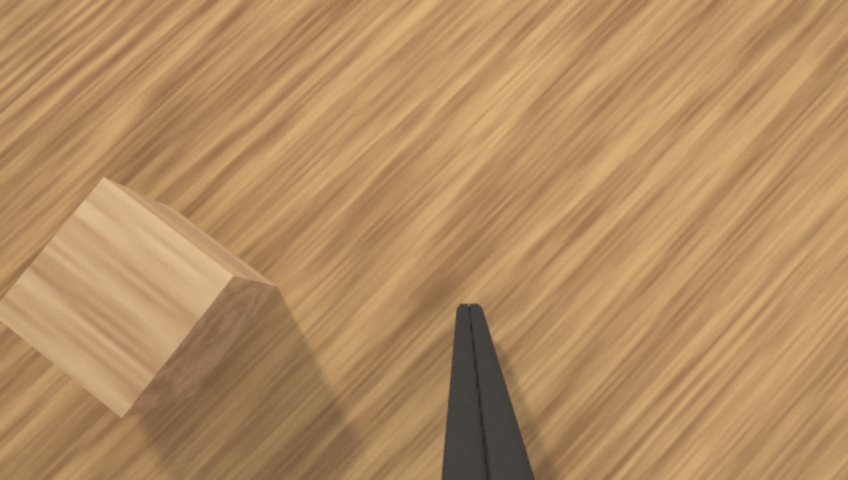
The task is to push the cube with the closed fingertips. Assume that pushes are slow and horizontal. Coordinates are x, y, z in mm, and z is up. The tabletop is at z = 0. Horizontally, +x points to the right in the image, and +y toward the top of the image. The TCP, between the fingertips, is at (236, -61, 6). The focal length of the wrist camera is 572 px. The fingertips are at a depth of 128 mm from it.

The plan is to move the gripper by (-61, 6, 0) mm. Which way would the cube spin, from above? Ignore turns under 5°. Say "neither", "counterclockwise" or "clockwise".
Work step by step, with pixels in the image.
The push goes from (468, 308) to (195, 280).
In the image, it goes mostly left.
The center of mass is at (152, 297). Projected to the push's height, it's at (172, 299).
The push's line passes above the center of mass.
Pushing left, above the center of mass, turns it counterclockwise.
Answer: counterclockwise

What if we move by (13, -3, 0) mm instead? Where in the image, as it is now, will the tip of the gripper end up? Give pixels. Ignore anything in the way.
(525, 321)

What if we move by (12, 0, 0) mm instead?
(524, 308)

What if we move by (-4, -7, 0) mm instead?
(451, 340)
